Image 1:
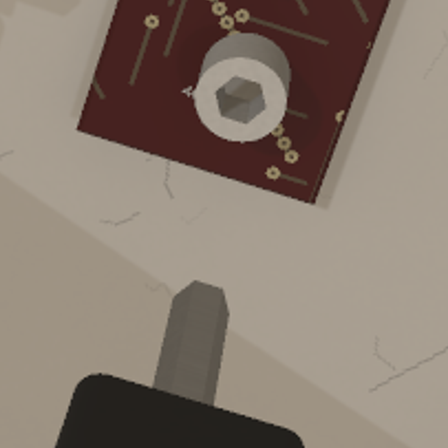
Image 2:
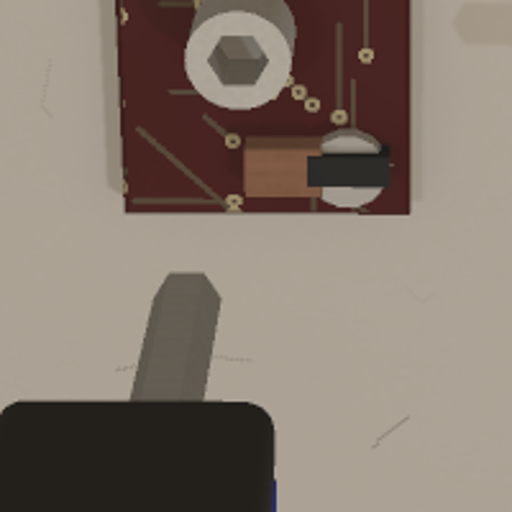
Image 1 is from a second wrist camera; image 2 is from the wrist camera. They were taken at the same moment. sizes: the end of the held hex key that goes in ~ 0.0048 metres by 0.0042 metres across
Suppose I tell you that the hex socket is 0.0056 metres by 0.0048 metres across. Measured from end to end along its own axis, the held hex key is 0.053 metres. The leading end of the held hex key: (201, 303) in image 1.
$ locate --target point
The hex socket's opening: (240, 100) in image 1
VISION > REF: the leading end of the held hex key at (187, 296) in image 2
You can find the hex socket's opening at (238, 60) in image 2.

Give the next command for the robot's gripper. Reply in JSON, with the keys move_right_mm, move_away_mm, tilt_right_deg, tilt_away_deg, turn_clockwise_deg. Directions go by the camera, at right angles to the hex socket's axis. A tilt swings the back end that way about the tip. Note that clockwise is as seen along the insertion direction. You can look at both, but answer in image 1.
{"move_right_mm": -0.2, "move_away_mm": 0.0, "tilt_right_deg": 0, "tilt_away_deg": 0, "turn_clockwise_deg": 0}
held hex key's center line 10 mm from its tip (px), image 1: (188, 371)
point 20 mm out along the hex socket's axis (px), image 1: (222, 189)
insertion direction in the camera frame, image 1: [0.01, -0.30, 0.95]
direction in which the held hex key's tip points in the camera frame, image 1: [0.01, -0.30, 0.95]
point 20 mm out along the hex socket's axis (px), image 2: (217, 163)
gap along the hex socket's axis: 4.0 cm
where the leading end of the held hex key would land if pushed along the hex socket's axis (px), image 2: (236, 60)
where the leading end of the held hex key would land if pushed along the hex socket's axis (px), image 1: (242, 100)

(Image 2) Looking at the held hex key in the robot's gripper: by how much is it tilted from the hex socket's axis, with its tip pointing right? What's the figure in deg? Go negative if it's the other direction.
0.0
